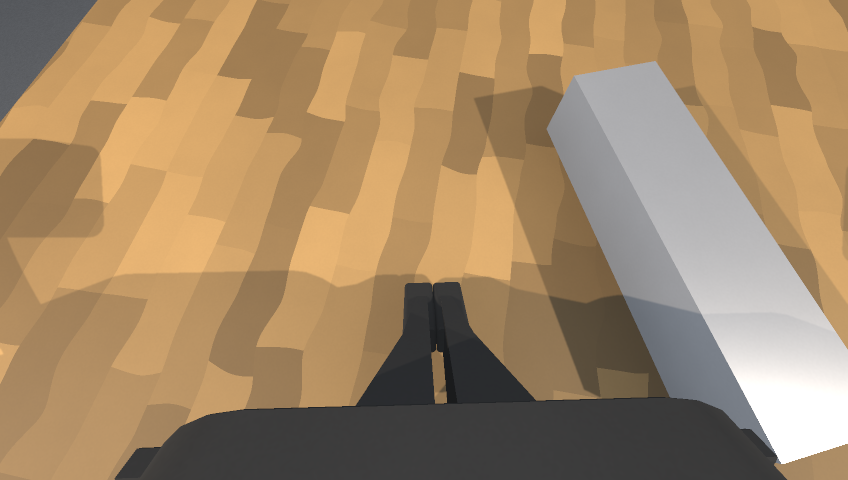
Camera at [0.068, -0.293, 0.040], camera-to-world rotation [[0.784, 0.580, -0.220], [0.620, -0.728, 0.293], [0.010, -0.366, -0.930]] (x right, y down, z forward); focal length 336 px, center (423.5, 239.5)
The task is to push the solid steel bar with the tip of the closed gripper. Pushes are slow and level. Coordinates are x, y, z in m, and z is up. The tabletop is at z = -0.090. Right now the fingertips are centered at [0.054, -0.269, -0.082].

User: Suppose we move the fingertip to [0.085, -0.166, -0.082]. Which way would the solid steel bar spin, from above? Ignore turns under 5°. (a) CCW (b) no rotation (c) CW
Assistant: c
